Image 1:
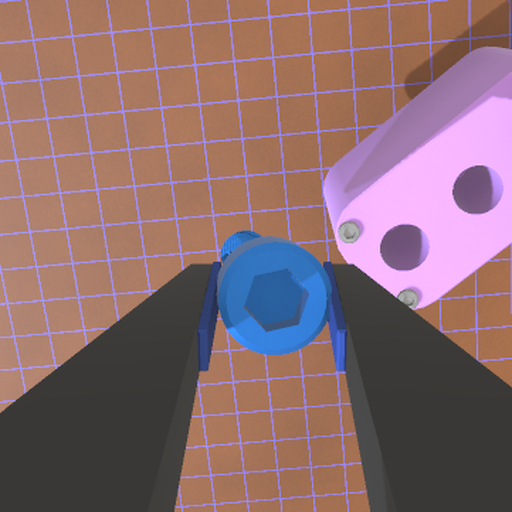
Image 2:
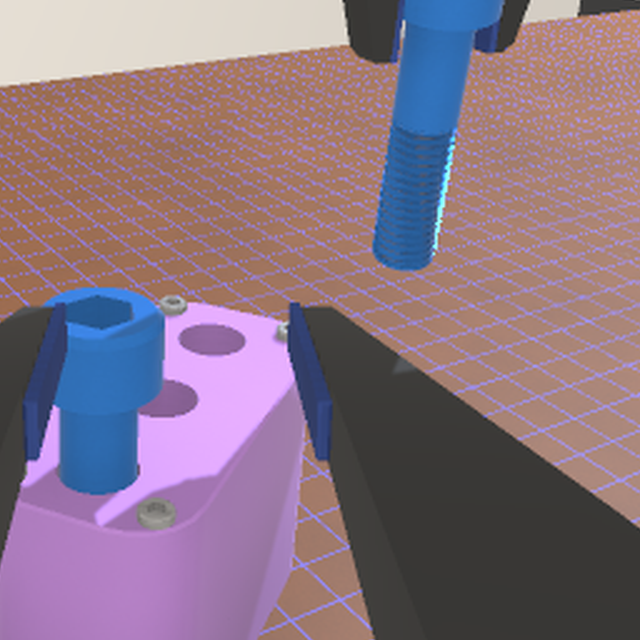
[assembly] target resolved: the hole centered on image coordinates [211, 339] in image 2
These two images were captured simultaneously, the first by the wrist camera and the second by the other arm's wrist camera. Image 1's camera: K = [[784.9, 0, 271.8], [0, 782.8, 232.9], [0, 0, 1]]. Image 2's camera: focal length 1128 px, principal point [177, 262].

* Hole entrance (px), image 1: [404, 247]
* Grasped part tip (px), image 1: [245, 254]
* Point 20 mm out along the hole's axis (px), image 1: [418, 273]
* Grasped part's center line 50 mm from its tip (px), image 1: [268, 288]
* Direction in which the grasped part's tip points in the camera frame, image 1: [-0.12, -0.09, 0.99]
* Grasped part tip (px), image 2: [402, 254]
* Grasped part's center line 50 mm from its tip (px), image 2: [442, 13]
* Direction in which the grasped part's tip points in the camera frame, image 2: [-0.01, 0.80, 0.60]
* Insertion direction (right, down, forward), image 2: [-0.03, 0.91, 0.41]
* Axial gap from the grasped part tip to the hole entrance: 11.3 mm
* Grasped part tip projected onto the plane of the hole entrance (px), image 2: [395, 306]
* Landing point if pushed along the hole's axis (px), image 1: [246, 240]
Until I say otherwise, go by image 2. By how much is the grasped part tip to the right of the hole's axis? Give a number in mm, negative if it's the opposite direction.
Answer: 34.0
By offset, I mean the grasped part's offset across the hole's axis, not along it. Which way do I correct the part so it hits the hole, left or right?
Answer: left
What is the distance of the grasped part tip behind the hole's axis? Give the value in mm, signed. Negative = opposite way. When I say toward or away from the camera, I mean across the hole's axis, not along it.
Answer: 21.1
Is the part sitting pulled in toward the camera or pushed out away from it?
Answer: Pushed out away from the camera, 21.1 mm.
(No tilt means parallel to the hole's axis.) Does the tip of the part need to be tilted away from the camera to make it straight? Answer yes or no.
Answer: no
